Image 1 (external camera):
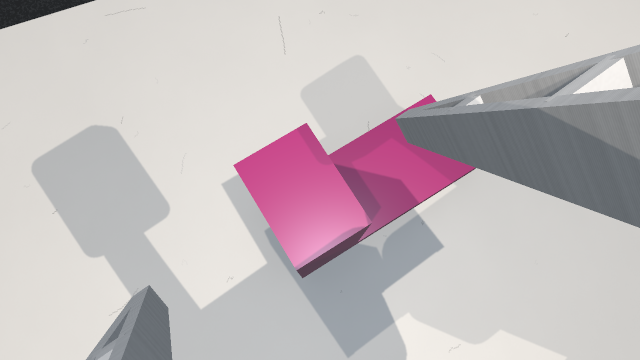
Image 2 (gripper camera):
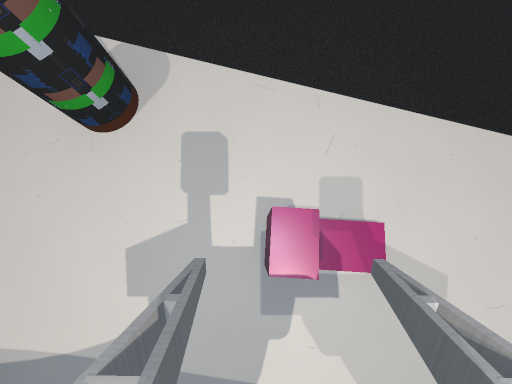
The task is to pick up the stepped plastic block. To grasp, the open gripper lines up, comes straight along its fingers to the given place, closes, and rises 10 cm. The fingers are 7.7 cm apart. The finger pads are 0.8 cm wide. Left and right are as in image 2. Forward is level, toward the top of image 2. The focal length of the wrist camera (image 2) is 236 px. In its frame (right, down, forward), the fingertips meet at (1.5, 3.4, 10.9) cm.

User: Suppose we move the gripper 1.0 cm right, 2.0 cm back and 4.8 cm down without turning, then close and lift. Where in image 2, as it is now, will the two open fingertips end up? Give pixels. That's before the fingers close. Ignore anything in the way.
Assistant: (235, 288) and (354, 289)

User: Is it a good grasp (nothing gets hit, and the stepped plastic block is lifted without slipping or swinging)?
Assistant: No

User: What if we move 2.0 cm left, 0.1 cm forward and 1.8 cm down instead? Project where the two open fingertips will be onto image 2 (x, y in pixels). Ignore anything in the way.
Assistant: (176, 260) and (319, 261)

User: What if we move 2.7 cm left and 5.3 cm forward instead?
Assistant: (157, 155) and (308, 157)

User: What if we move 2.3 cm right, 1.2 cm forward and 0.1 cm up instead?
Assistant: (254, 237) and (417, 238)

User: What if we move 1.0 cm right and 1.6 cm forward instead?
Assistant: (229, 230) and (390, 231)
